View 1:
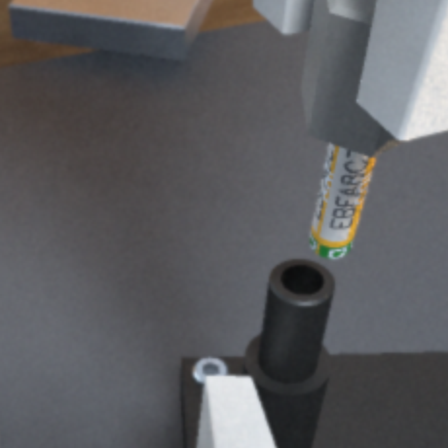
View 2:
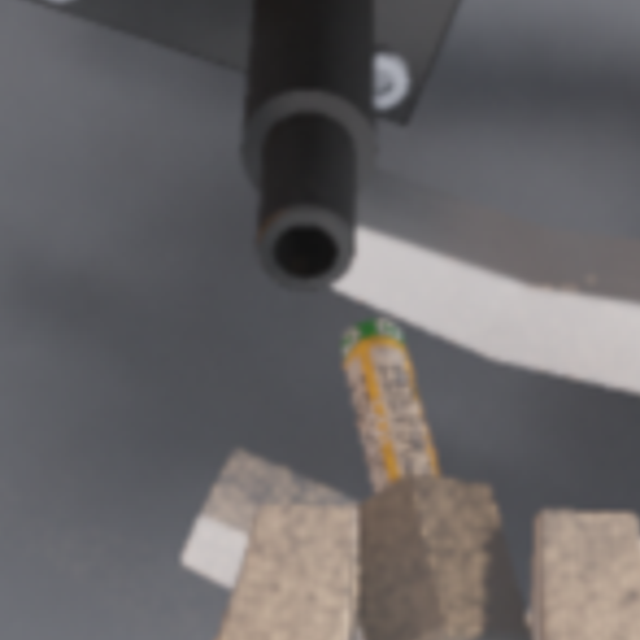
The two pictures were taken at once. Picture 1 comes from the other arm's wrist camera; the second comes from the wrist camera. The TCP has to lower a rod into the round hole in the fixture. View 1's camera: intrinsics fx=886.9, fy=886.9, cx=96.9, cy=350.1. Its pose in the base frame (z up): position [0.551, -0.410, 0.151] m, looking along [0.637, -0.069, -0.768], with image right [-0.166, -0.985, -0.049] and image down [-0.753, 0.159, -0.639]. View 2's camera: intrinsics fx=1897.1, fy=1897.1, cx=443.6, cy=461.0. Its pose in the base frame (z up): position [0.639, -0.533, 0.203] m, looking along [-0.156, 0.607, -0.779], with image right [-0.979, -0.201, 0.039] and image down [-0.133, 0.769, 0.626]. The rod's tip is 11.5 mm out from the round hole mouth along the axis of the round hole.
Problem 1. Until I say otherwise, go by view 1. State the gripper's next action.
Swing the rod's back end 10 degrees away from the camera, pivoting on its tip. Shift the rod 2.5 mm left and 5.0 mm away from the camera. Then slide it straight in.
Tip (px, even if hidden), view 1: (329, 244)
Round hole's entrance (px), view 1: (302, 279)
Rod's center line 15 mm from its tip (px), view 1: (350, 157)
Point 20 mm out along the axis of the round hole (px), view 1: (324, 158)
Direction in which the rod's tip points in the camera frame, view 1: [0.08, 0.50, 0.86]
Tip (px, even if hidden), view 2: (371, 338)
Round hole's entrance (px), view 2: (305, 251)
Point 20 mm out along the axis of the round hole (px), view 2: (301, 391)
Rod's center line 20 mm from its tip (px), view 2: (414, 512)
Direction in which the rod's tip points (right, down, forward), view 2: [-0.19, -0.69, 0.70]
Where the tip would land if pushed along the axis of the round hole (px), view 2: (369, 261)
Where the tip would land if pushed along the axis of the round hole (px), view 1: (316, 310)
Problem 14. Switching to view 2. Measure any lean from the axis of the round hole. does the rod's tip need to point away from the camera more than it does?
yes
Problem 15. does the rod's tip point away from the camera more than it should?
no
